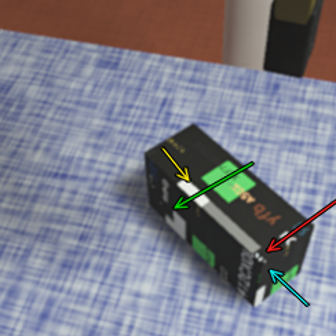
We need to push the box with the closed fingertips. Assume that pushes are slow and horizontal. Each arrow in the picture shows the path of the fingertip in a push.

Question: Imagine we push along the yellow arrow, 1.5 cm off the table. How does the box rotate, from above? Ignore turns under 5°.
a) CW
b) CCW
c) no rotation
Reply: c
